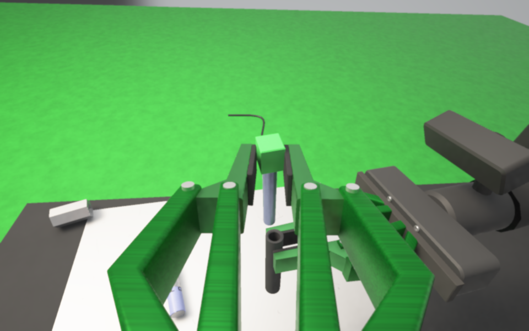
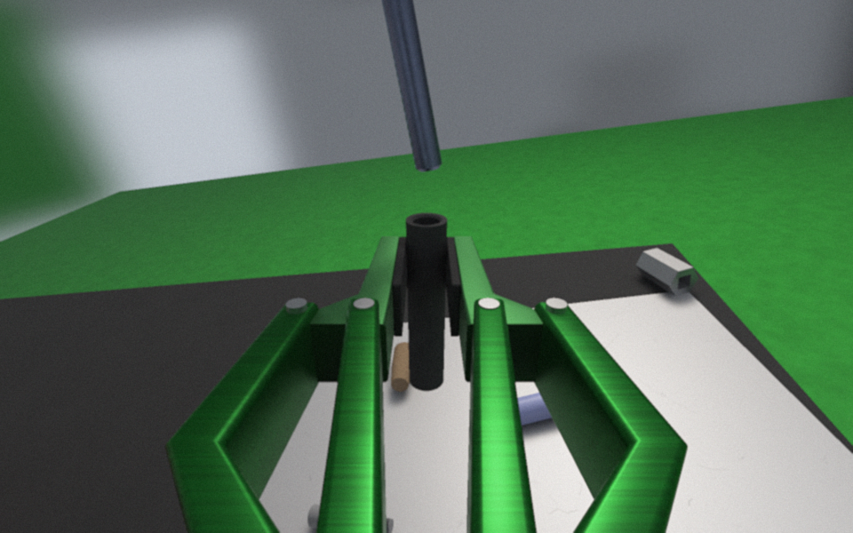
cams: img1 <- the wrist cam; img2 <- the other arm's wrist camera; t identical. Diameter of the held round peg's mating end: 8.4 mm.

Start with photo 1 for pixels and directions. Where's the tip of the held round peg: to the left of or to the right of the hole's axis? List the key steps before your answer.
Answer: Tip at (269, 221), hole at (274, 235)
Gap along the axis ≈ 15.1 mm
Pushed straight in, it lands at (269, 235)
Its miss has a component of 5.5 px to the left
Scale that way ≈ 1.38 px/mm
Offset = 5.5 / 1.38 = 4.0 mm
So: left

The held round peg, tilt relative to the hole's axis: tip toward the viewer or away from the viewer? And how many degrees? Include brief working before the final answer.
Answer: Tip at (269, 221)
50 mm back along its center line: (269, 172)
If it were straight, that would be at (270, 160)
The difference has a component of 10.0 px toward the viewer
At about 1.0 px/mm, that's 10.0 / 1.0 = 10.0 mm
Its back end leans asin(10.0 / 50) = 12° that way, so its tip points away from the viewer
So: away, 12 degrees
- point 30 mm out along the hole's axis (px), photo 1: (275, 205)
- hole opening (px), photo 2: (426, 219)
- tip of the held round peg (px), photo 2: (429, 169)
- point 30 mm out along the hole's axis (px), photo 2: (426, 120)
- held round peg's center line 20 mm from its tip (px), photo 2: (416, 101)
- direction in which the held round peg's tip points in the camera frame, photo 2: [0.19, 0.91, 0.38]
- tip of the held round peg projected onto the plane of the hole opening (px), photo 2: (429, 215)
